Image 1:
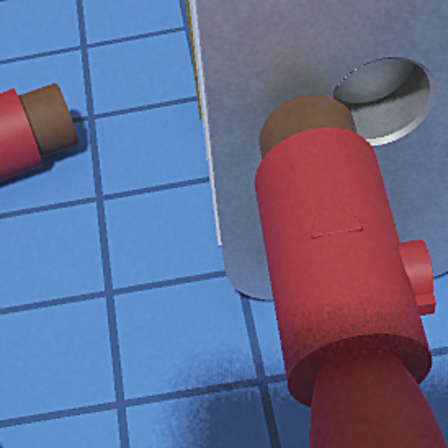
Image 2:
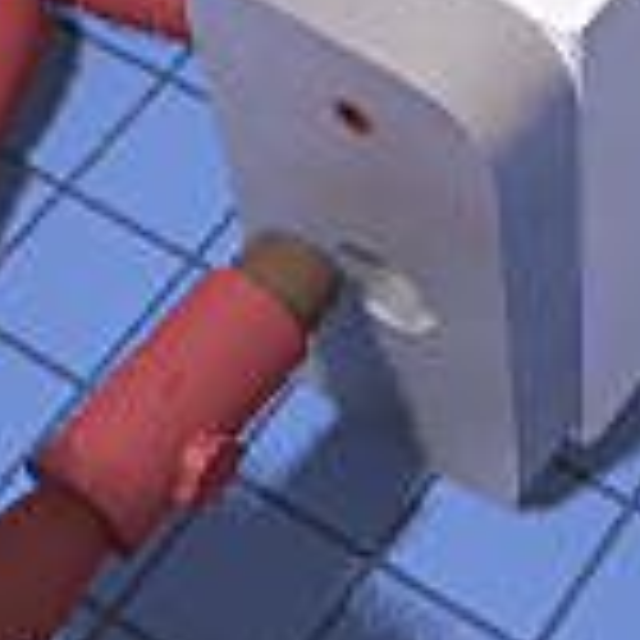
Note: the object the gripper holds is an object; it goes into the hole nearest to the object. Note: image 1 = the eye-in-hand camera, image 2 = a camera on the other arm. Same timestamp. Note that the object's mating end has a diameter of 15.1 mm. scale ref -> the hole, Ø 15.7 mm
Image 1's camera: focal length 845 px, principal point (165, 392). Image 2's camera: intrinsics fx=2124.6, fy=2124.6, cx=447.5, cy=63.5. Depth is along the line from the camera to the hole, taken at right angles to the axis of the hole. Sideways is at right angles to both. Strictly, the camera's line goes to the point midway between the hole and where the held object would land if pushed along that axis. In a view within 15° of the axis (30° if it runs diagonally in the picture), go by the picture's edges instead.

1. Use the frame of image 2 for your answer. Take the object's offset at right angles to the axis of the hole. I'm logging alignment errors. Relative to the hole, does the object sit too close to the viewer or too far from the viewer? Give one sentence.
It sits too far from the viewer.
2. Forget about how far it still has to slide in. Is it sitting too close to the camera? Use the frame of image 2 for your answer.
No
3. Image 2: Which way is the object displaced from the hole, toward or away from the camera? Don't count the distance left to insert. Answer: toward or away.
away
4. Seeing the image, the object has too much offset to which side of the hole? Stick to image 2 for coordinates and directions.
The left
